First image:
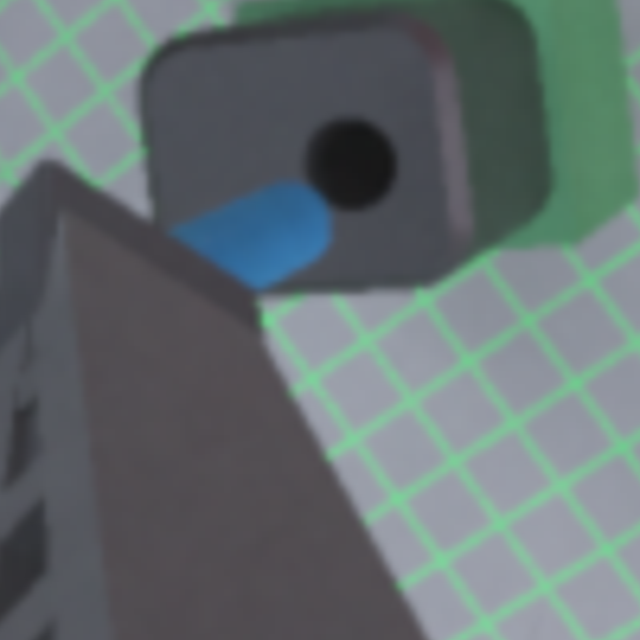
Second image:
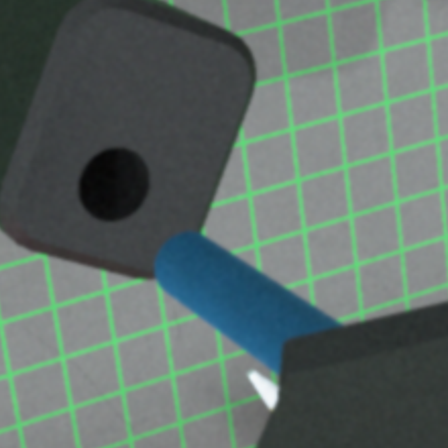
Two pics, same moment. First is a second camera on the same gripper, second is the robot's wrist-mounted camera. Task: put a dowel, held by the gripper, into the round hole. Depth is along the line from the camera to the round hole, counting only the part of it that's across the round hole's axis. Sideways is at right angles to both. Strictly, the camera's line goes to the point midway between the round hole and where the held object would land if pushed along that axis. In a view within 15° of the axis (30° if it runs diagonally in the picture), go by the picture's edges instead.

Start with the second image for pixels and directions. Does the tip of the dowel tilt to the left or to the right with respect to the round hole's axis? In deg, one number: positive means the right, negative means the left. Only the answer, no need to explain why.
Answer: +0.5
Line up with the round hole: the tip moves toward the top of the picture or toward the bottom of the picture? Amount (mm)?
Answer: Up, 1.0 mm
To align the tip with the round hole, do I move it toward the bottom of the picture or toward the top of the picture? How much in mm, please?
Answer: Up, 1.0 mm
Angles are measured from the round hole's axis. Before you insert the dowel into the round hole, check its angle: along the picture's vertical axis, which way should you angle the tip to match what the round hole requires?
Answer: Up
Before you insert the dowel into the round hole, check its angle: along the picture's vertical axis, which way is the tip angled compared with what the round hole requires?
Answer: Down
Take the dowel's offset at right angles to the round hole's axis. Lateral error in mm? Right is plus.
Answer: -2.7 mm
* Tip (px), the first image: [289, 224]
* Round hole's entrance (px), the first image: [350, 164]
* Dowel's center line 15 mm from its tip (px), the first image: [225, 255]
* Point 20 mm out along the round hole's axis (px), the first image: [283, 192]
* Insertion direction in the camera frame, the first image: [0.46, -0.08, 0.88]
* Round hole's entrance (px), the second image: [114, 184]
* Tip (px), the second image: [186, 264]
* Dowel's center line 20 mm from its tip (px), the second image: [275, 325]
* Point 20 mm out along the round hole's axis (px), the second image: [188, 236]
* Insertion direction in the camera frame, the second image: [-0.45, -0.27, 0.85]
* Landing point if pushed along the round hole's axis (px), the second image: [92, 196]
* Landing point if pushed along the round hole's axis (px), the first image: [373, 185]
